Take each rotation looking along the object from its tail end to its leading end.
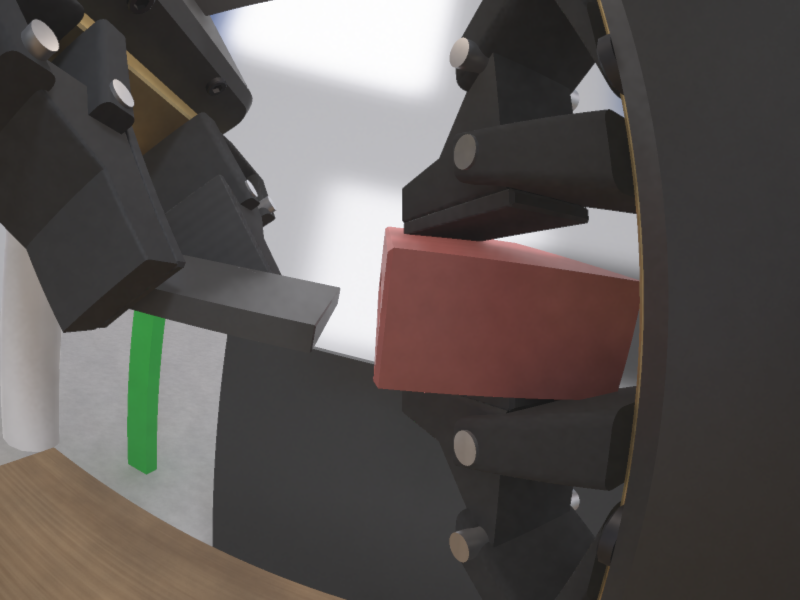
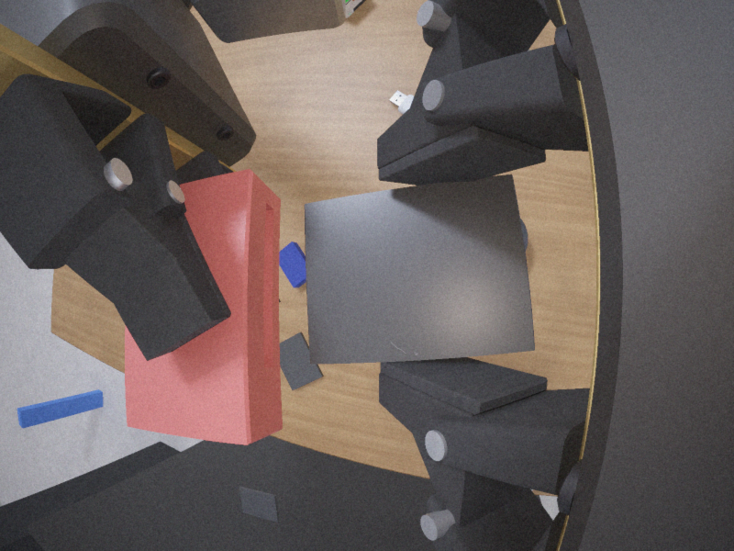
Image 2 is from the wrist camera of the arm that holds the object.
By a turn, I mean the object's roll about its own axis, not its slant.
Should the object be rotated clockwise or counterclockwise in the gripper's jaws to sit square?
counterclockwise
